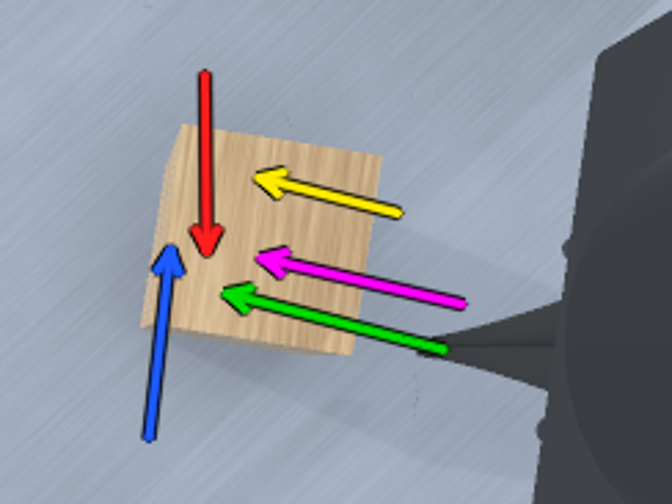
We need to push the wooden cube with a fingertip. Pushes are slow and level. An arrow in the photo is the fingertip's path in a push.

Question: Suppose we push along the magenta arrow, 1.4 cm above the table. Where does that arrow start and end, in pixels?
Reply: From [462, 304] to [262, 258]

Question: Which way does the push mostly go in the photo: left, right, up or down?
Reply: left

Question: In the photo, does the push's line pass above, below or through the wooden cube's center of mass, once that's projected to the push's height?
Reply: Through it

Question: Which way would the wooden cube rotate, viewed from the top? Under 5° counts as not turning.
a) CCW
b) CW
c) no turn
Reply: c
